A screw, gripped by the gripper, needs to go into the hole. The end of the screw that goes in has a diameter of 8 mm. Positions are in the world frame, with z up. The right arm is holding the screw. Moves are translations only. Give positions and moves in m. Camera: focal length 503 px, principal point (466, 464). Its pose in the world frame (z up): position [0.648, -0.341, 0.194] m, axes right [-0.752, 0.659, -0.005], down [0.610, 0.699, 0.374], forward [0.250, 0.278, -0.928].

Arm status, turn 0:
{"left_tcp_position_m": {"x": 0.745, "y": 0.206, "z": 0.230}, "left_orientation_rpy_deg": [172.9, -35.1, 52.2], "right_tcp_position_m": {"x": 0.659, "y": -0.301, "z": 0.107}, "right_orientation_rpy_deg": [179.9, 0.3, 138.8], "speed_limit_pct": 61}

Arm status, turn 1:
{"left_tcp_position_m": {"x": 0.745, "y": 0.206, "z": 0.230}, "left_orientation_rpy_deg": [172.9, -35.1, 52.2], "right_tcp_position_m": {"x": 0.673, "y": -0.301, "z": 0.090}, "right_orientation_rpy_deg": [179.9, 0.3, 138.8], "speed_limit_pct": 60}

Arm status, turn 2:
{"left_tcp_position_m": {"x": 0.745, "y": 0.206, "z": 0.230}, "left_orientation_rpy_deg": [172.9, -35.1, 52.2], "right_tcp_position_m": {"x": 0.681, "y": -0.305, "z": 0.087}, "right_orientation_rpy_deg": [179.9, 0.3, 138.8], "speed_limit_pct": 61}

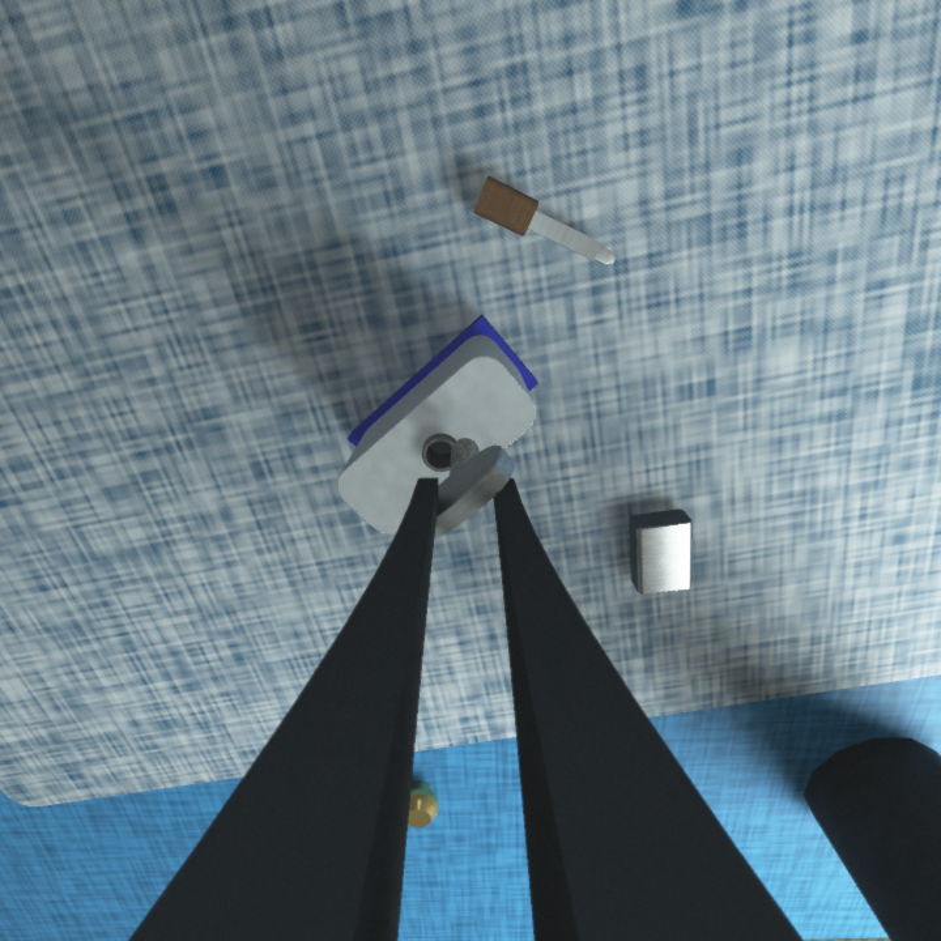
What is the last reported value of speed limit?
61%
